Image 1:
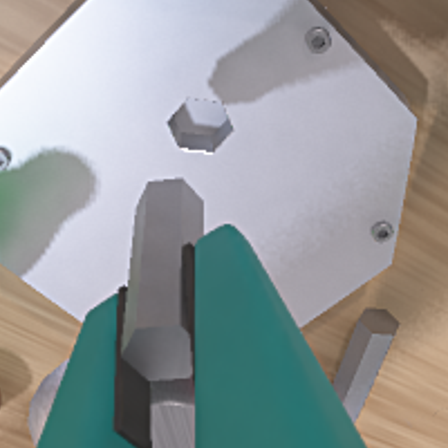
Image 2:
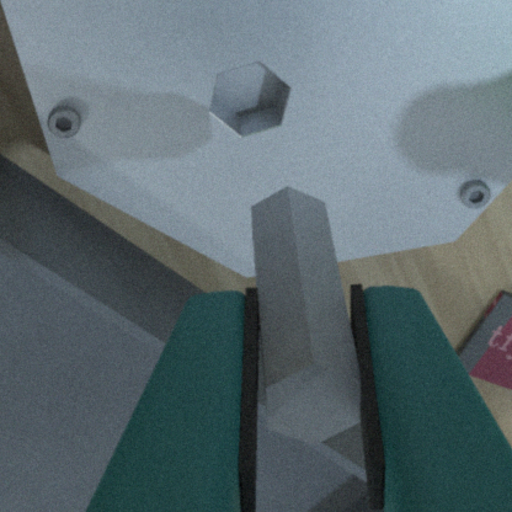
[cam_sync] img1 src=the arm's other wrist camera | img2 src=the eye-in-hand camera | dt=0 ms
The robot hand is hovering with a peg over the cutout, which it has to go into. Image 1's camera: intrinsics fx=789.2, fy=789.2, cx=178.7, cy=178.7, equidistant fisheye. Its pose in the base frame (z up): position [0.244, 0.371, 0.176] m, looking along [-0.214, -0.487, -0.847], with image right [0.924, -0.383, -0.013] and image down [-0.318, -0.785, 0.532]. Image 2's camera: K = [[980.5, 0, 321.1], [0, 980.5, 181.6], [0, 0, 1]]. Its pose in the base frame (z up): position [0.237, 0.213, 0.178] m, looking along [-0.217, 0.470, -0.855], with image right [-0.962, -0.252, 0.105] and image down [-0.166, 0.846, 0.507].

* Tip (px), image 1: (169, 204)
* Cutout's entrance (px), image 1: (200, 126)
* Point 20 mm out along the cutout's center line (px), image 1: (201, 171)
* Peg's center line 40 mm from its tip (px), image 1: (163, 348)
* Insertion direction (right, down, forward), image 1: [0.01, -0.53, 0.85]
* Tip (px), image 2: (288, 222)
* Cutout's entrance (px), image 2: (250, 100)
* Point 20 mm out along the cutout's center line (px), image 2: (255, 152)
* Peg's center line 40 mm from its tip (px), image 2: (313, 398)
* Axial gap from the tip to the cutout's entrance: 34.5 mm
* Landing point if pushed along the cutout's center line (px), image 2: (274, 122)
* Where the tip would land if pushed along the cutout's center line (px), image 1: (172, 121)

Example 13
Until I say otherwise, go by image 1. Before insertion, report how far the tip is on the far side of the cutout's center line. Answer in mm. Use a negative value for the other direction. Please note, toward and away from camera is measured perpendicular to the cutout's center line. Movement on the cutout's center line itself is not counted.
-1.2

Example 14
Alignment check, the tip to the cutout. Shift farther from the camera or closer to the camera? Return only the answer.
Farther

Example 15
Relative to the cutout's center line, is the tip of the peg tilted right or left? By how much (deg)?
0°

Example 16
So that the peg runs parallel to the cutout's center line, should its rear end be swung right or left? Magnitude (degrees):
0°

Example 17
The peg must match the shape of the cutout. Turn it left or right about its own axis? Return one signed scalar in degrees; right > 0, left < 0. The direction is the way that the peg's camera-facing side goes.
15

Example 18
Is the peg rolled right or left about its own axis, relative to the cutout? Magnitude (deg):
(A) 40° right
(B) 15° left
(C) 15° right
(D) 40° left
B

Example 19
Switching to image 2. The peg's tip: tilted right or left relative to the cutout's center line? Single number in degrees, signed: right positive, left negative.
0

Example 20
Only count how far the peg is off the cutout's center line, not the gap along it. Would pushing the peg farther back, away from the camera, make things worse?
Yes

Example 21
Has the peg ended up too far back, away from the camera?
Yes
